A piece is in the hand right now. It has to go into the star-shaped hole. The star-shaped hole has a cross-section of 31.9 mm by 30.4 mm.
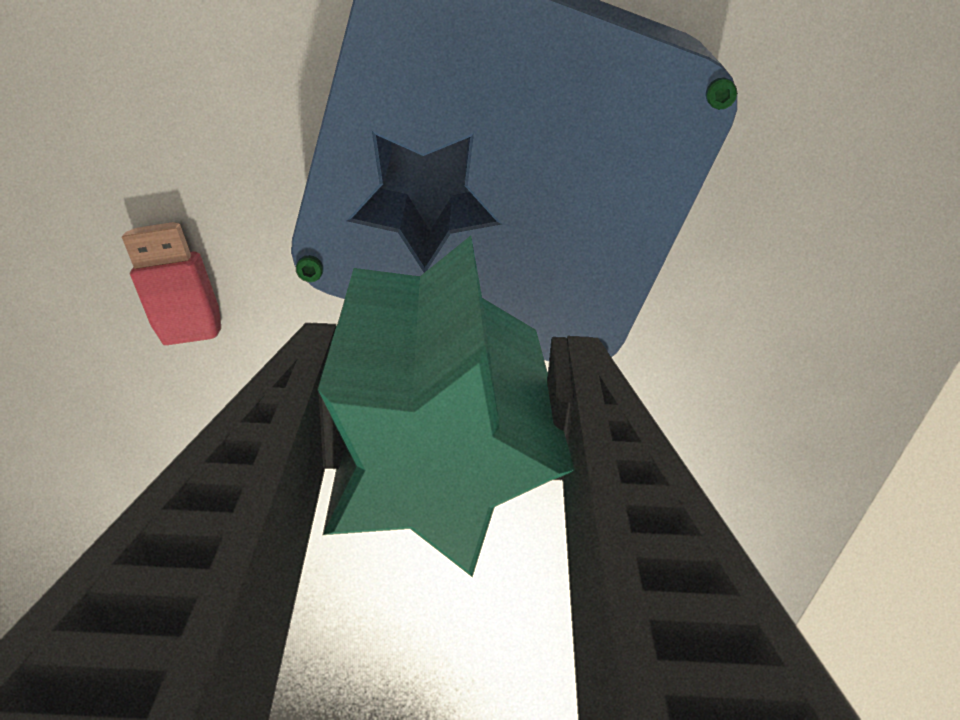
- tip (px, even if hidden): (436,324)
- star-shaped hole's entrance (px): (423,198)
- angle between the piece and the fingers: 11°
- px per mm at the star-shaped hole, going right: 4.7
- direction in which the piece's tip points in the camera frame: [-0.04, -0.39, 0.92]
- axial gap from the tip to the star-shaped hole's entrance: 54.6 mm
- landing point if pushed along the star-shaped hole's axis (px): (448,203)

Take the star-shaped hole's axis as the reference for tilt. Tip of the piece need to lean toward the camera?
Yes

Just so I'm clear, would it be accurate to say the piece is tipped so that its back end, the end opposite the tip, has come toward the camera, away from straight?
Yes

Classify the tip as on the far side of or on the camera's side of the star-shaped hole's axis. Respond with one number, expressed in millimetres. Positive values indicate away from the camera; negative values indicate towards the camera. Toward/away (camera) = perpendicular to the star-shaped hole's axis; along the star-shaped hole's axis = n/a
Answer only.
0.2

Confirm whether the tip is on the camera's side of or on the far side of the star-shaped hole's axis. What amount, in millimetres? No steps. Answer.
far side, 0.2 mm

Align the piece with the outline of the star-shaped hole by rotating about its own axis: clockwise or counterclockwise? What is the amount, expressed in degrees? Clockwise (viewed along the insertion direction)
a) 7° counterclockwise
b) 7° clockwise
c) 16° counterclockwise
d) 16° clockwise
d

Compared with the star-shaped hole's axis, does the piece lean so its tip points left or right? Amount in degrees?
left, 2°
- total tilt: 8°
